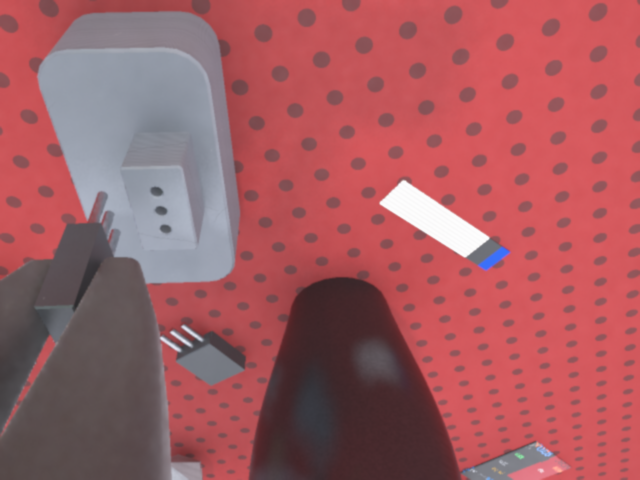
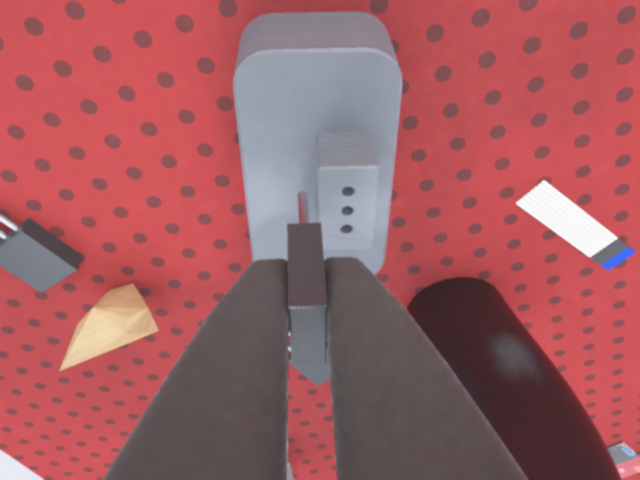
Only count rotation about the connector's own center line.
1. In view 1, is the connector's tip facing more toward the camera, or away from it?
away

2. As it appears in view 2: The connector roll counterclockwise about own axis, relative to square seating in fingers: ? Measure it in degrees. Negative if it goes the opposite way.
0
